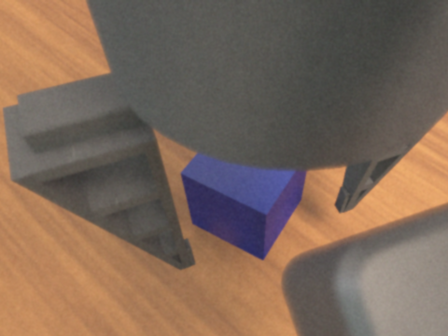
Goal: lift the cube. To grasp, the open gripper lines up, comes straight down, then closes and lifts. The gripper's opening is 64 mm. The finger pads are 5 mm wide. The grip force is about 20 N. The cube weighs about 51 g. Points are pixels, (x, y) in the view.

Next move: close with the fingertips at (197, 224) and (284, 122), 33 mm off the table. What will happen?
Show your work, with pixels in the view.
Way in: clear.
The fingers overlap it by 5 mm from their tips.
Width at the pads: 38 mm
Once gripped, the pads press on it head-on.
Weight: about 51 g
Center of mass: (247, 188), 1 mm horizontally from the middle of where it's gripped
The pads can hold that.
Answer: It's held firmly, and lifts cleanly.
